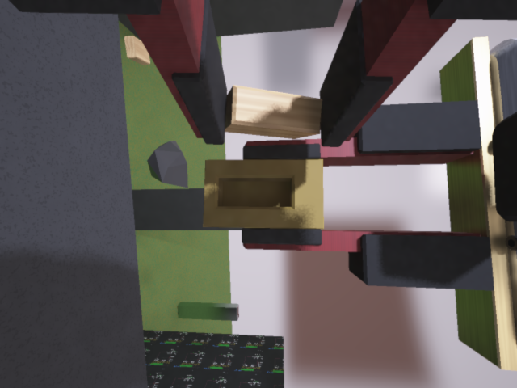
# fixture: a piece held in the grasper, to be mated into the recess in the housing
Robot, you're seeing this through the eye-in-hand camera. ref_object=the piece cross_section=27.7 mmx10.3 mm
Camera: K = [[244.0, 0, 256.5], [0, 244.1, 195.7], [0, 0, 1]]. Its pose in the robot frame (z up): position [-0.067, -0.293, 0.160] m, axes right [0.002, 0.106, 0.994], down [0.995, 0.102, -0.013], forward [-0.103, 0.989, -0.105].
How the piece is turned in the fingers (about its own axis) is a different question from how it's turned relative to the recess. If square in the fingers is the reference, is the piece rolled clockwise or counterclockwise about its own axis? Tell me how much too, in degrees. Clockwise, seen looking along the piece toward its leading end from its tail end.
clockwise, 3°

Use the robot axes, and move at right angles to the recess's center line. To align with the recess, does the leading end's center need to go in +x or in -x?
+x

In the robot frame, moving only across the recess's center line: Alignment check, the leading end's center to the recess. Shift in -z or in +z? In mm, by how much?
-z, 3 mm

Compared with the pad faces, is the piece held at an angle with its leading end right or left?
left

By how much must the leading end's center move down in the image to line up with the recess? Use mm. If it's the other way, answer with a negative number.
25

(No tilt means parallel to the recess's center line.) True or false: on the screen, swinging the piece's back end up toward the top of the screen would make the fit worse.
False

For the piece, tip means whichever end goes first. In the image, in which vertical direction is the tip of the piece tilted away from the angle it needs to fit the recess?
Up

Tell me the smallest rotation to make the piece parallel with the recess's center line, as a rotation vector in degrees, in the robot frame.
[20, 0, -14]

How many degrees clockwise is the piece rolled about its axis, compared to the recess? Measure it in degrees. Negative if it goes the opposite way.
1

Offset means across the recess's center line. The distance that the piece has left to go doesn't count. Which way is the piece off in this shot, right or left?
It's off to the right.

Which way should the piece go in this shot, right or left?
It should go left.

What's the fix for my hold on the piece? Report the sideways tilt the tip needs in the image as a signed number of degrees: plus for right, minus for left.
20°

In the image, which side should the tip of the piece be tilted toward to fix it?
Right
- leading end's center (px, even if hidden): (259, 121)
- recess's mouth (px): (254, 191)
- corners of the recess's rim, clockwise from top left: (217, 177), (291, 177), (291, 206), (217, 206)
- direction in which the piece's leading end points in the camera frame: [-0.28, -0.14, 0.95]
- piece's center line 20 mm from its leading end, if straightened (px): (255, 92)
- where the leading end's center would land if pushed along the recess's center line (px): (261, 129)
